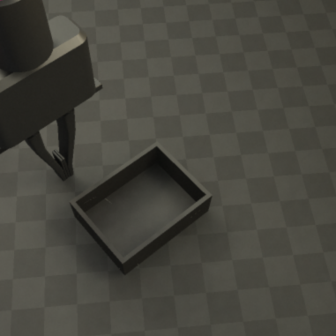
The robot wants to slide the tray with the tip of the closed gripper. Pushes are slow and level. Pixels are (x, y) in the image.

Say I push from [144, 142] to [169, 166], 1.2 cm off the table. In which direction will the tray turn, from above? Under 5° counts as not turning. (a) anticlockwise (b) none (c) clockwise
c
